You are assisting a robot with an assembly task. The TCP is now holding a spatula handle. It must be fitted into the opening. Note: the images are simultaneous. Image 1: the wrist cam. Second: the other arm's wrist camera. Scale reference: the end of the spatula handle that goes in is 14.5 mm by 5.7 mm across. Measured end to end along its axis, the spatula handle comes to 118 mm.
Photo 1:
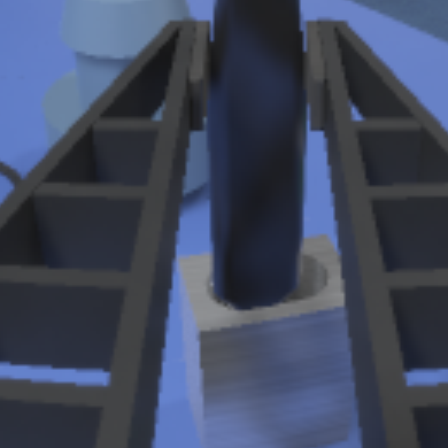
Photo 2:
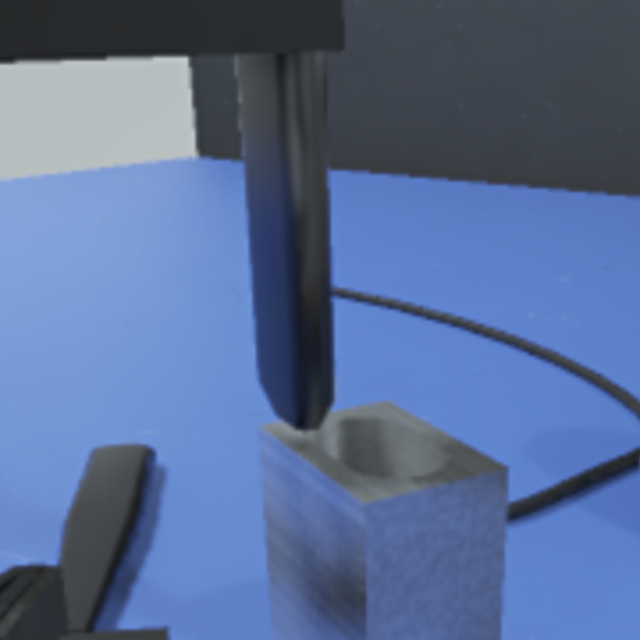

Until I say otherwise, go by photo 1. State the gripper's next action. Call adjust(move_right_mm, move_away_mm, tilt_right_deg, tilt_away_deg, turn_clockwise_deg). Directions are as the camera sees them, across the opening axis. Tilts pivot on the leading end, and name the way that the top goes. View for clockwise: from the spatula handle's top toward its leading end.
adjust(1.7, 9.6, 0, 0, 0)
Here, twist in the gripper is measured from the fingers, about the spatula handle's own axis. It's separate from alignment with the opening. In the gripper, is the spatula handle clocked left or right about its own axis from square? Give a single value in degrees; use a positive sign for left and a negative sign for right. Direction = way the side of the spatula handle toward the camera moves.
-14.3
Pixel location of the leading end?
(257, 301)
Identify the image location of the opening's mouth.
(267, 280)
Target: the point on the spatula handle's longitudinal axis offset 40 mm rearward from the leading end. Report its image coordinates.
(257, 90)
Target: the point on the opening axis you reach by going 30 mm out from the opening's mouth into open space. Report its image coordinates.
(268, 137)
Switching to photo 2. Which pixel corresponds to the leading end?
(297, 419)
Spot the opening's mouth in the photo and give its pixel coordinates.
(377, 445)
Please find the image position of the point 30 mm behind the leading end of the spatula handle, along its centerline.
(284, 162)
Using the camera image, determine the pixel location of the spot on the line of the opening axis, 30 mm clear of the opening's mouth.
(374, 196)
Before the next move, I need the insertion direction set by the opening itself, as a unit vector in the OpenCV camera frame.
[0.00, 0.90, 0.43]
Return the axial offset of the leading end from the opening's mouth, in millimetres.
3.8 mm
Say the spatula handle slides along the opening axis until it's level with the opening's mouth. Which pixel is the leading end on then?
(298, 448)
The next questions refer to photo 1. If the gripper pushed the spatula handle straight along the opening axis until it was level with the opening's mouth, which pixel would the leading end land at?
(257, 317)
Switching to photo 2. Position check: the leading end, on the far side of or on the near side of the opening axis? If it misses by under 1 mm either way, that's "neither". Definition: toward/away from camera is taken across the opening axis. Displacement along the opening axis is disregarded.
neither
